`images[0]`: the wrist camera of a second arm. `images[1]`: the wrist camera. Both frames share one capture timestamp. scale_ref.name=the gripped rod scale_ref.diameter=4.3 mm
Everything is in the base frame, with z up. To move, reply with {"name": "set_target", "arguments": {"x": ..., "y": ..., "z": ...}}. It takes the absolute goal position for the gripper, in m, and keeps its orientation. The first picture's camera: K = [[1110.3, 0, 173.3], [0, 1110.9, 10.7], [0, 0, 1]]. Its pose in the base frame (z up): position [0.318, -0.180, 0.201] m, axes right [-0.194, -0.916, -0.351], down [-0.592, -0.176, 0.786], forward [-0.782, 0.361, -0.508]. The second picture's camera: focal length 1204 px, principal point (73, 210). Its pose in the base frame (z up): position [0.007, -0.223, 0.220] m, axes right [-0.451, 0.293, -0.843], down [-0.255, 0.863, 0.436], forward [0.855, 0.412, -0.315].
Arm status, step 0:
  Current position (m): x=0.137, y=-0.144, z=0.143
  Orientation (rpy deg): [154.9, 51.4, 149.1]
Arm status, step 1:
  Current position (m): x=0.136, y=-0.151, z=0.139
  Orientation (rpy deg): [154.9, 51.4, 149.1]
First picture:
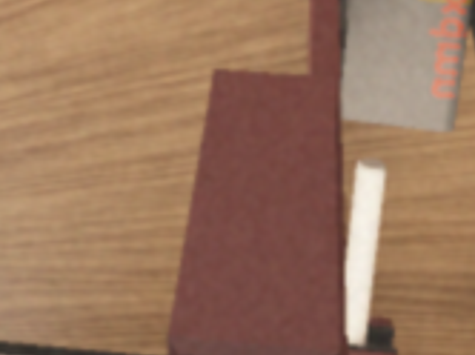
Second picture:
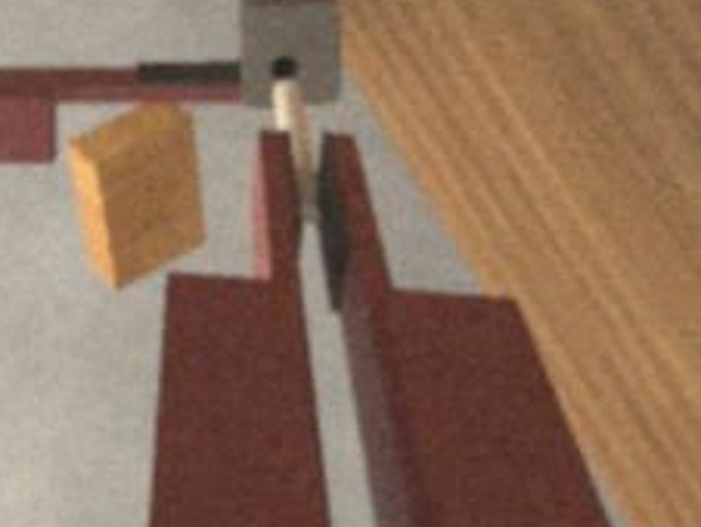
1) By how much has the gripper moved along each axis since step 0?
x=-0.001, y=-0.007, z=-0.004
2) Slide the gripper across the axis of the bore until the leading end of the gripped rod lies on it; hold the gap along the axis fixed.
{"name": "set_target", "arguments": {"x": 0.136, "y": -0.151, "z": 0.139}}
